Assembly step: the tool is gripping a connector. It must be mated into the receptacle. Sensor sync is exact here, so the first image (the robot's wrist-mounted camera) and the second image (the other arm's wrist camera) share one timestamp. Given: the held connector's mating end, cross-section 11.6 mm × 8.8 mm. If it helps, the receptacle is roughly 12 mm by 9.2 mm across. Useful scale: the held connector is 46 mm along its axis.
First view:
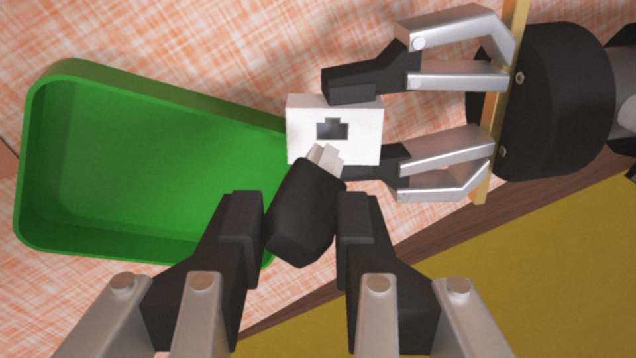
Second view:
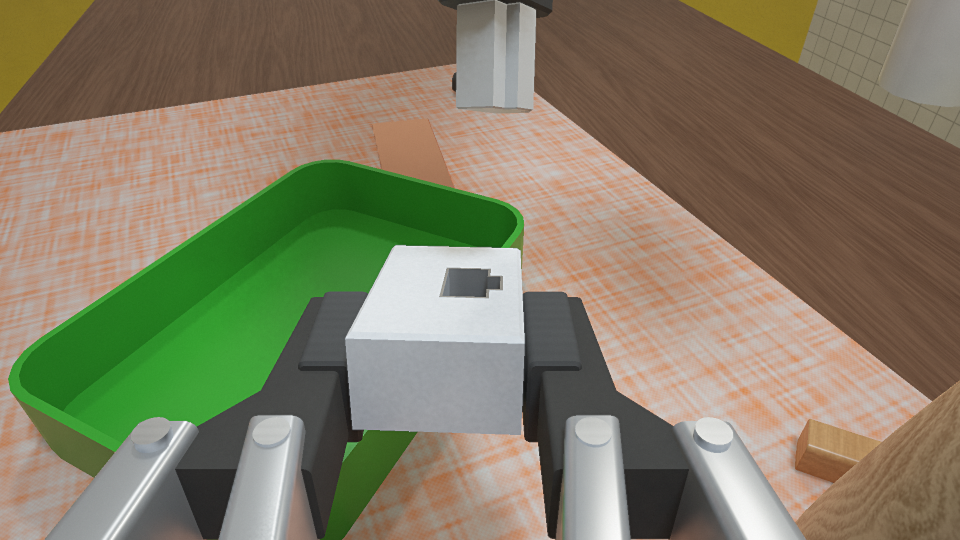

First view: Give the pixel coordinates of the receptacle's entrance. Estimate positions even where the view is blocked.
(332, 131)
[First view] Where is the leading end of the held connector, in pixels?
(325, 157)
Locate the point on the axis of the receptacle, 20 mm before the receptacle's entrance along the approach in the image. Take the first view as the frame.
(333, 156)
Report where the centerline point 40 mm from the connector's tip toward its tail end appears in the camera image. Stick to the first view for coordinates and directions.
(294, 235)
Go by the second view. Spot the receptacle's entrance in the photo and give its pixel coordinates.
(466, 282)
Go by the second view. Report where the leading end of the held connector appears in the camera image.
(494, 110)
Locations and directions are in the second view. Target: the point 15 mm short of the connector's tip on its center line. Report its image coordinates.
(496, 9)
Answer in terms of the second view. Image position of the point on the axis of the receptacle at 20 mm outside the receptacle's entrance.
(466, 165)
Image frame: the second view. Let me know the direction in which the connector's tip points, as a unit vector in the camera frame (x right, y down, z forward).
[-0.02, 0.98, 0.18]
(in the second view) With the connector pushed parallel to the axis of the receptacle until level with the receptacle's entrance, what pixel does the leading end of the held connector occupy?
(491, 276)
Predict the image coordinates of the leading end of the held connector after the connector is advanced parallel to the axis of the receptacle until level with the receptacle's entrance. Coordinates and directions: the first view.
(325, 121)
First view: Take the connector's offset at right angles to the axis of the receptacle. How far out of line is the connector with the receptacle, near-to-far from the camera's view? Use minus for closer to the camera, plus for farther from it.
-4.3 mm
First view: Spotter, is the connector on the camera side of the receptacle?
Yes
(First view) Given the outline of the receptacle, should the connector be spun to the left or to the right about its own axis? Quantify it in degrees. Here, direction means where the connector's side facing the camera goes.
left, 31 degrees
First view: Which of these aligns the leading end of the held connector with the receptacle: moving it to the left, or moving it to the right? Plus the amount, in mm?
right, 2.8 mm
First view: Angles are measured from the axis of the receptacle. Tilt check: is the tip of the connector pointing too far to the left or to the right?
right
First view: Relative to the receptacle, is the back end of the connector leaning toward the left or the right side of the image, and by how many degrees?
Toward the left side, 11 degrees
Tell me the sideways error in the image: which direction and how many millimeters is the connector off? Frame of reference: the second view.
Right, 4.3 mm
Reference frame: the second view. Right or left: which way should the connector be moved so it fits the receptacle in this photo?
left
